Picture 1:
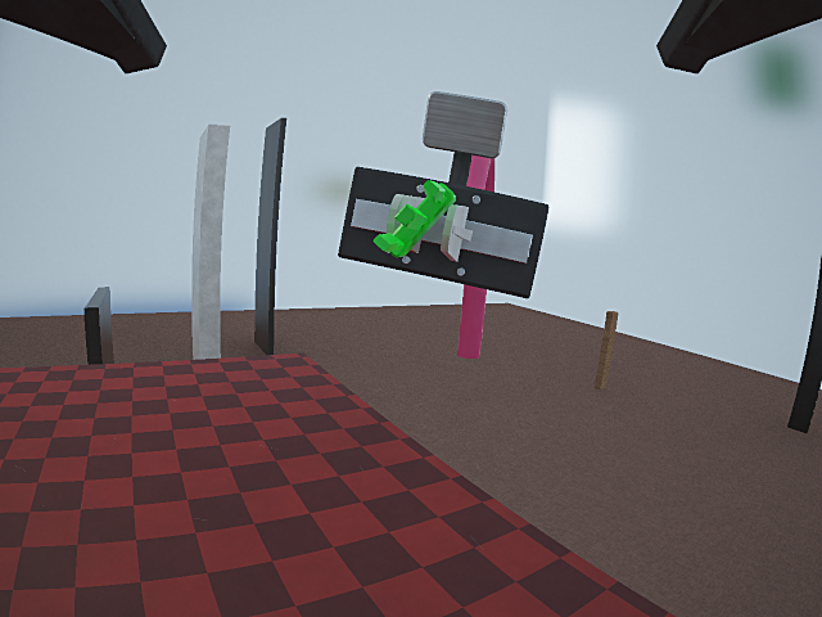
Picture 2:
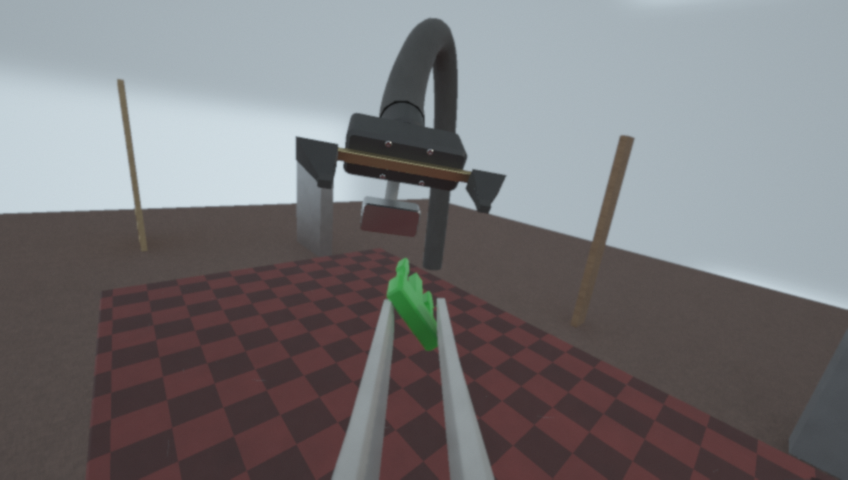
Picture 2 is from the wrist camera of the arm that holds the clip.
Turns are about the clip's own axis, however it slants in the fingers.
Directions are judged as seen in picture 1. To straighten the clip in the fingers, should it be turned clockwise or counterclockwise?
counterclockwise

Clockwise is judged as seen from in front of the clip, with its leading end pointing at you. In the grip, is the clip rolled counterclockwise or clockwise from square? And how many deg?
clockwise, 31°
